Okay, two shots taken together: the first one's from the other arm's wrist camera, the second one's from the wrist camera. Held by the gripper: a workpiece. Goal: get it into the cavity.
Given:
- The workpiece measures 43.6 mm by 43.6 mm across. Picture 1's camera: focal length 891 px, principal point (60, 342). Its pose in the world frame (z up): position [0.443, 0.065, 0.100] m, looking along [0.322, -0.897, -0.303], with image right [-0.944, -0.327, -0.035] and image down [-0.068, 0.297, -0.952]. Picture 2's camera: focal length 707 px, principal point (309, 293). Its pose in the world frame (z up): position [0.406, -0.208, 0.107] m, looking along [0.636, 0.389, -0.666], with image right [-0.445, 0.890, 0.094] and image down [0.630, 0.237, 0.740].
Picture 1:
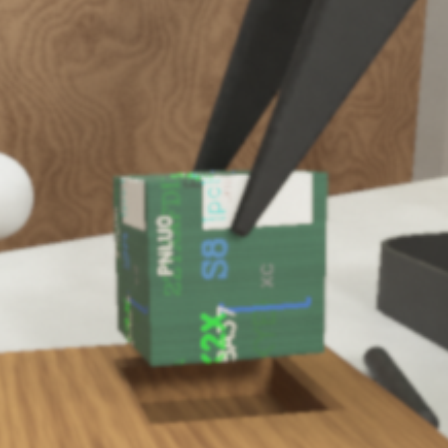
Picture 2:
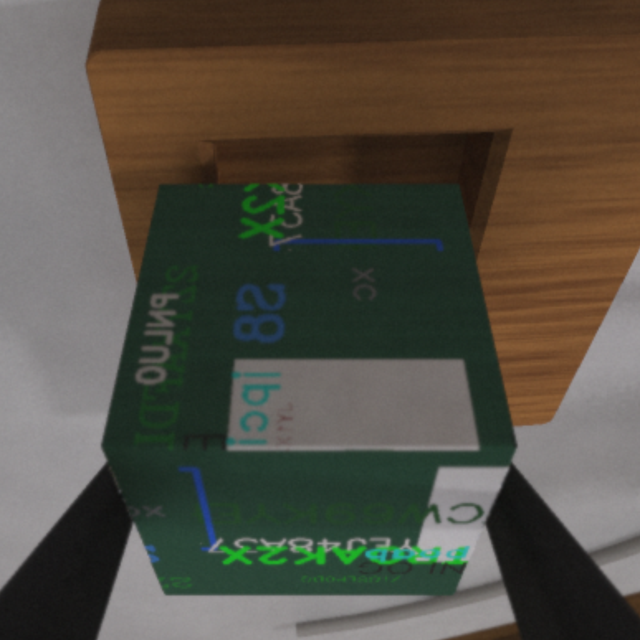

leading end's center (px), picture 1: (213, 341)
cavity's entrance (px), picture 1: (218, 382)
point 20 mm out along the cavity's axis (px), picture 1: (220, 308)
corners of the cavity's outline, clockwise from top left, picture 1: (119, 360), (272, 350), (335, 407), (152, 421)
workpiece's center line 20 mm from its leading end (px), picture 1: (212, 266)
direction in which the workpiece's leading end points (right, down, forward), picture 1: [0.05, 0.98, 0.21]
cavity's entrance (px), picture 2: (348, 248)
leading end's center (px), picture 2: (309, 284)
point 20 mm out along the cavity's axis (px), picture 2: (365, 335)
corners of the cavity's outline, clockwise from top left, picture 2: (212, 151), (498, 139), (450, 321), (230, 334)
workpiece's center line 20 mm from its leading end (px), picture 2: (309, 381)
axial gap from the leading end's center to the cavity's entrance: 8.6 mm
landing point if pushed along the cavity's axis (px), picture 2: (304, 248)
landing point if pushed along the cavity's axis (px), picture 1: (212, 371)
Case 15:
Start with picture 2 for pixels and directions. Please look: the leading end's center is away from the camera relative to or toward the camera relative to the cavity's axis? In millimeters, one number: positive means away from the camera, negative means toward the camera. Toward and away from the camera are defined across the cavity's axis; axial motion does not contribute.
-1.7
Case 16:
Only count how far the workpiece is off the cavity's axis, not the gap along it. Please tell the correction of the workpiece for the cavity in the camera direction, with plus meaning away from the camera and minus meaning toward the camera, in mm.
+1.7 mm
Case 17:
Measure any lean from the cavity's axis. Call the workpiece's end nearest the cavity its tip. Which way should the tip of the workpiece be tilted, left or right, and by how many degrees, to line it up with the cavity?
Left, 5 degrees
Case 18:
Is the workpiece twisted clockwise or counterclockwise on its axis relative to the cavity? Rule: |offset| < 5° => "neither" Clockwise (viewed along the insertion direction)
neither
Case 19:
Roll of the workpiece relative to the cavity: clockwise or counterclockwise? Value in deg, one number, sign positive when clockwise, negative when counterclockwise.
-1
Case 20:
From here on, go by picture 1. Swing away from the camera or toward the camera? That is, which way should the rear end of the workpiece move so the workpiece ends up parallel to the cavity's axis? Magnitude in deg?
toward, 5°
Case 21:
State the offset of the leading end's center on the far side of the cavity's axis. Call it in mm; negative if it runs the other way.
7.7
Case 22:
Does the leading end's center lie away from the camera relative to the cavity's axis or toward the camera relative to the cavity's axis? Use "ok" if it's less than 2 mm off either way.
away
